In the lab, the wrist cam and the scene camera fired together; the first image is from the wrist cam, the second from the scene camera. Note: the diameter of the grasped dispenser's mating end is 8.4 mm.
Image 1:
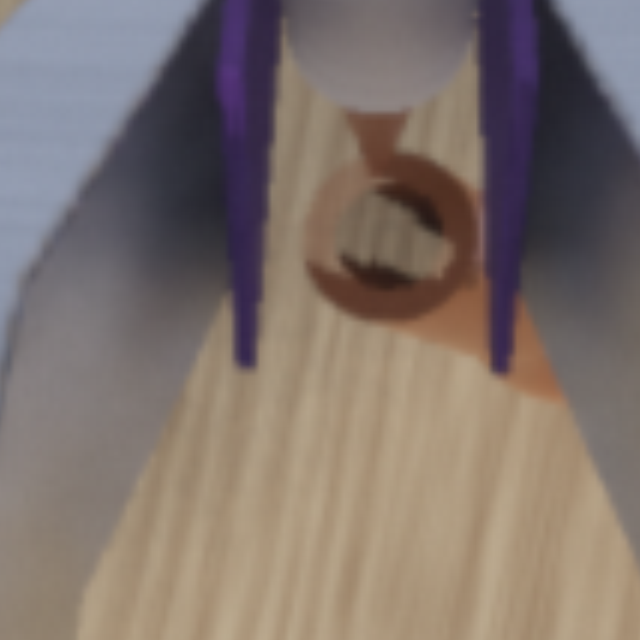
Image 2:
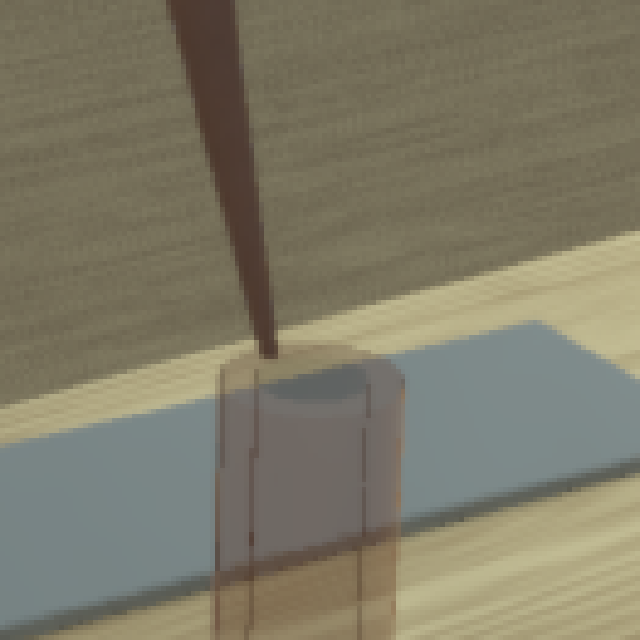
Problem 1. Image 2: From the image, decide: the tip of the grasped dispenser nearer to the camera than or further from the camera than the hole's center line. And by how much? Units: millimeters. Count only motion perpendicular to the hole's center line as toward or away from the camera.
4.6 mm nearer

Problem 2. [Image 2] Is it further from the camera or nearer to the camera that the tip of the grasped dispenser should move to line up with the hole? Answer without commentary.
Further

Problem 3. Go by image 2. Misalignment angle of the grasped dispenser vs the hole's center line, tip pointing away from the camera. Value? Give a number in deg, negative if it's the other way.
-10.0

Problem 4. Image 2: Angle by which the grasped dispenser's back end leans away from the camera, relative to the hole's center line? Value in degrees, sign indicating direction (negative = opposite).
10.0

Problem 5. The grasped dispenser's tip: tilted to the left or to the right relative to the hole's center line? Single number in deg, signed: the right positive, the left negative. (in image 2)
12.4

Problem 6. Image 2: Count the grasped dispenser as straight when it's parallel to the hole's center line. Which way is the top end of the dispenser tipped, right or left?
It's tipped left.

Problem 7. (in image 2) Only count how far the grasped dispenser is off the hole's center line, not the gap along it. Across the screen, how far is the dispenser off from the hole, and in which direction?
3.8 mm to the left

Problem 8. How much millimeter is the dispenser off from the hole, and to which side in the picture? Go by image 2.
3.8 mm to the left

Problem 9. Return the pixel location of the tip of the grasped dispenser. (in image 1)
[376, 168]

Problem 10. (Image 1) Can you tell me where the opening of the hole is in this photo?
[388, 236]

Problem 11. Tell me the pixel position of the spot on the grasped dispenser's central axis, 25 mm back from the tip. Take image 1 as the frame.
[377, 111]

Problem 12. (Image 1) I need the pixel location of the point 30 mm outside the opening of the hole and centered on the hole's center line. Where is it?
[287, 185]

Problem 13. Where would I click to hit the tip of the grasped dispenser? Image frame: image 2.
[270, 357]

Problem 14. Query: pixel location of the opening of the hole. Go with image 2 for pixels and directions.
[312, 378]

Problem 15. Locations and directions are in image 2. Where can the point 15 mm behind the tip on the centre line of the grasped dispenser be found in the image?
[238, 194]

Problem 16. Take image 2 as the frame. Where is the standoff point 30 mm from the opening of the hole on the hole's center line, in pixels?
[323, 65]

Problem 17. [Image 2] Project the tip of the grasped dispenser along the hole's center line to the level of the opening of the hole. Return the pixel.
[268, 398]

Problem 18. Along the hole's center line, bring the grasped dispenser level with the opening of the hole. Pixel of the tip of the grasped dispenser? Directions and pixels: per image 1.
[388, 175]

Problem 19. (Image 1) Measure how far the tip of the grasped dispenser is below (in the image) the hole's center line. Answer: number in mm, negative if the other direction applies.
-6.0

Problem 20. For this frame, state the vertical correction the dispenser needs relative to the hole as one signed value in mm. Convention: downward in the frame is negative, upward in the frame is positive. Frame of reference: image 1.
-6.0 mm
